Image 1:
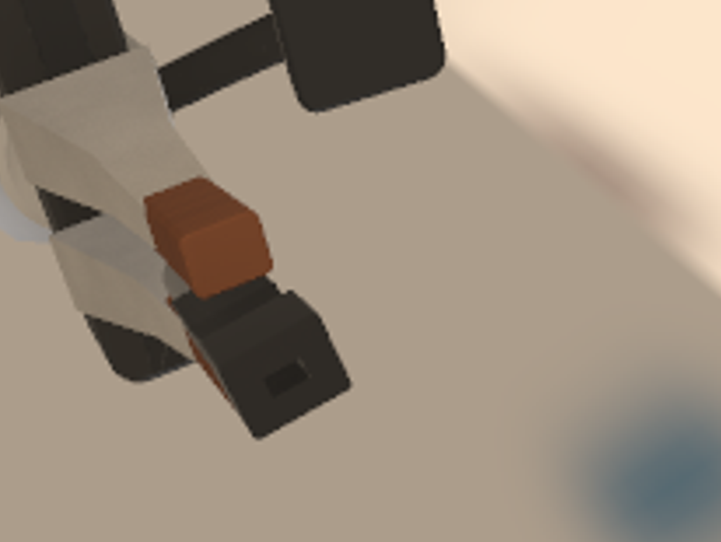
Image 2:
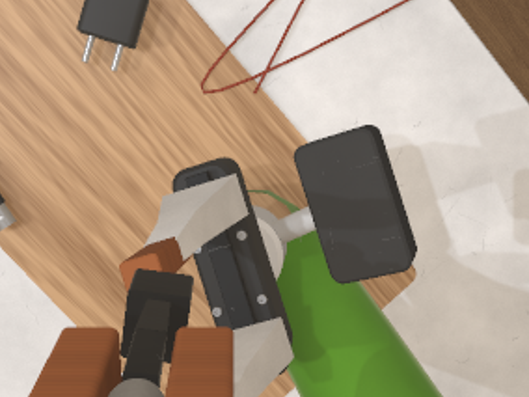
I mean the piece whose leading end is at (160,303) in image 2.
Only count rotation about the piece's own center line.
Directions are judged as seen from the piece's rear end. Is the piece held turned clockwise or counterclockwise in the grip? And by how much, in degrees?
9° clockwise
